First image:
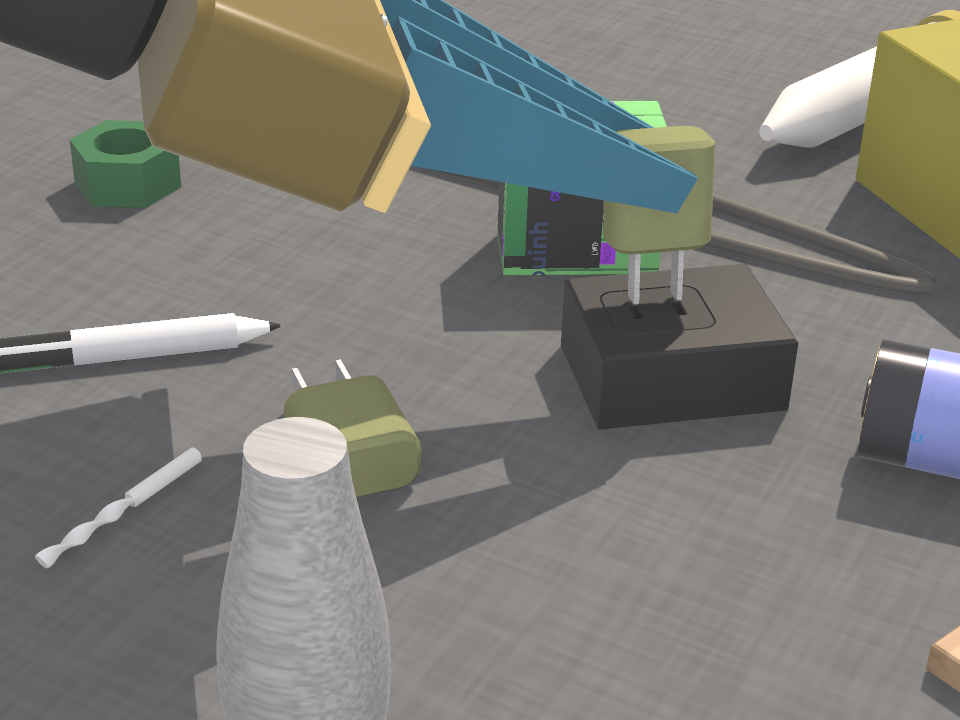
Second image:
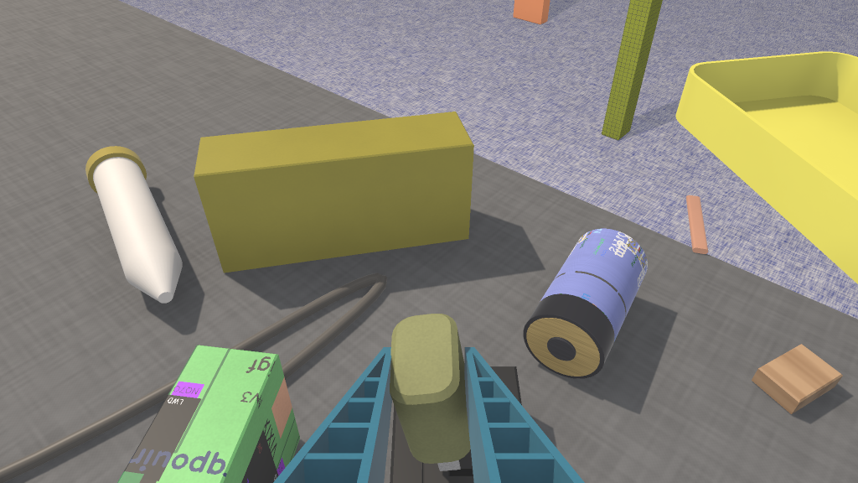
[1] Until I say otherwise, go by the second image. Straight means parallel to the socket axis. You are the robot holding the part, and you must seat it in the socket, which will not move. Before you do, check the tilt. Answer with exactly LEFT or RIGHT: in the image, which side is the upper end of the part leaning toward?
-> LEFT
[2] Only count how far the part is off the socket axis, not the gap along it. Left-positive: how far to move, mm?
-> -3.3 mm
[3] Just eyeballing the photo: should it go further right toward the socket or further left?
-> It should go further right.
